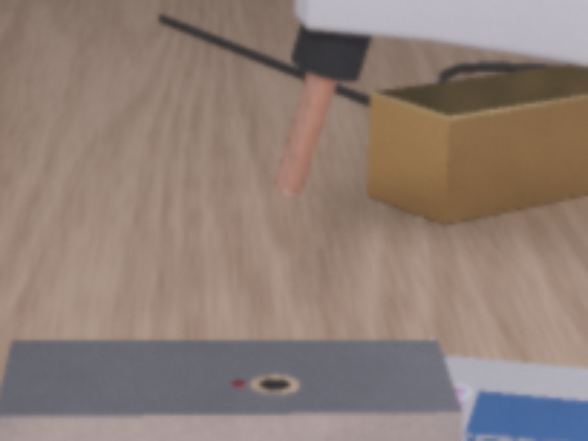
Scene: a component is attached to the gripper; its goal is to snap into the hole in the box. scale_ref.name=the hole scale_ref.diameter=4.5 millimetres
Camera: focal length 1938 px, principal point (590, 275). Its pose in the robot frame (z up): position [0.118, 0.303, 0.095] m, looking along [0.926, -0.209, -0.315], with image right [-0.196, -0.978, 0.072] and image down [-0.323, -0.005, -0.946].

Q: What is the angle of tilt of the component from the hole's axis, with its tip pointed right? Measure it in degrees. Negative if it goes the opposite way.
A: -14

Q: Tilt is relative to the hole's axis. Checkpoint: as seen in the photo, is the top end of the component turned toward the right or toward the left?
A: right

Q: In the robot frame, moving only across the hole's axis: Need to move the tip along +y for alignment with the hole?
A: yes

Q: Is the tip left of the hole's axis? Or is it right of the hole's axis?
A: right

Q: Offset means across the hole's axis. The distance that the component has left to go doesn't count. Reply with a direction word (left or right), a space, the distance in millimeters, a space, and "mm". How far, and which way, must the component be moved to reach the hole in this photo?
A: left 1.1 mm

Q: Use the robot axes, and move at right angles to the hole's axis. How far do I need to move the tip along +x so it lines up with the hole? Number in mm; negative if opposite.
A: 2.7

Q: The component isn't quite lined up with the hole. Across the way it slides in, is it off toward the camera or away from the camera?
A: toward

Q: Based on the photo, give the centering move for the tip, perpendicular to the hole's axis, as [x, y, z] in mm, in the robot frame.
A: [2.7, 0.9, 0.0]

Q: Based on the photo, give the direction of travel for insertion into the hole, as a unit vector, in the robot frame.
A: [0.00, 0.00, -1.00]

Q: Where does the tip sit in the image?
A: (287, 191)

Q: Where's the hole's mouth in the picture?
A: (275, 384)

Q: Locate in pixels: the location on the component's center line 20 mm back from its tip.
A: (329, 54)

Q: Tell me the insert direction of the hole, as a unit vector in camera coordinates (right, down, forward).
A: [-0.07, 0.95, 0.32]

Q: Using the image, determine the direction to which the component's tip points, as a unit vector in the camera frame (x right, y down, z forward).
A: [-0.33, 0.89, 0.33]

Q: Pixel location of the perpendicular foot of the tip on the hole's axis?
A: (279, 185)

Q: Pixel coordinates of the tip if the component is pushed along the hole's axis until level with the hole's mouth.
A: (282, 391)
